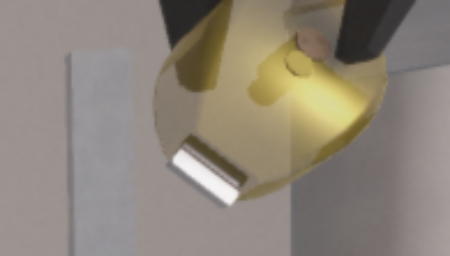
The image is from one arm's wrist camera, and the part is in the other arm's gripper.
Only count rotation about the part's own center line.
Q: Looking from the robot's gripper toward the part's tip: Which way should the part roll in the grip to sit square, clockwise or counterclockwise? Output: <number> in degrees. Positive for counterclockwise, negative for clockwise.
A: +29

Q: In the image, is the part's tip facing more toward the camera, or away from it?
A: Toward

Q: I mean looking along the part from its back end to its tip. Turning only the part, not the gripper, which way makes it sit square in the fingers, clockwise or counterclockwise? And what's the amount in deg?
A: 29 degrees counterclockwise

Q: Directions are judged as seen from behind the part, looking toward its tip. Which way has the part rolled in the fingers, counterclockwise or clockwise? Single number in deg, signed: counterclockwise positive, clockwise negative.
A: -29

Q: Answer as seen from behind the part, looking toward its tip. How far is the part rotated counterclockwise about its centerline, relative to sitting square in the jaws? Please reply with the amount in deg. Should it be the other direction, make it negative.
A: -29
